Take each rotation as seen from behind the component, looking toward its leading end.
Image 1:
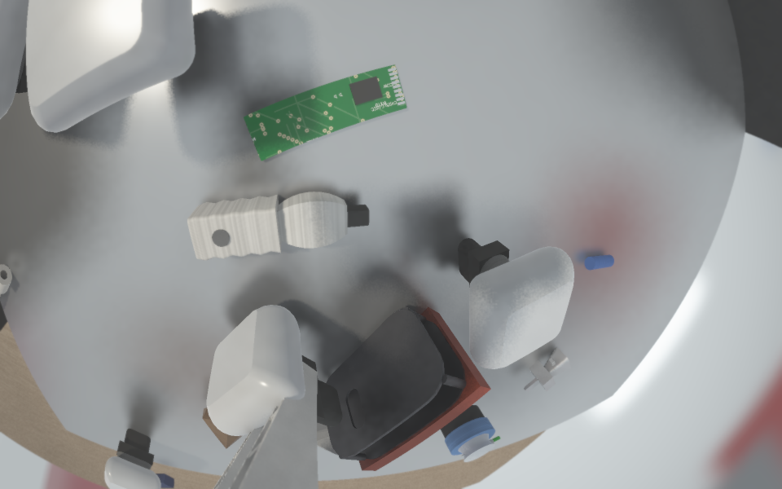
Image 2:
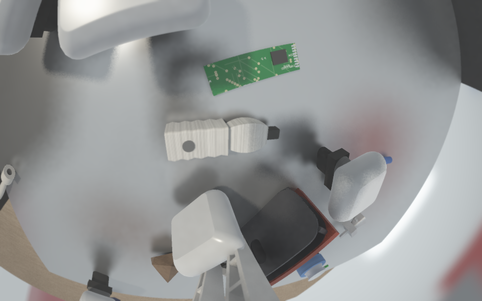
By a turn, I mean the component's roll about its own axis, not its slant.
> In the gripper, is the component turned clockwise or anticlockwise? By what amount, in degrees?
clockwise, 9°
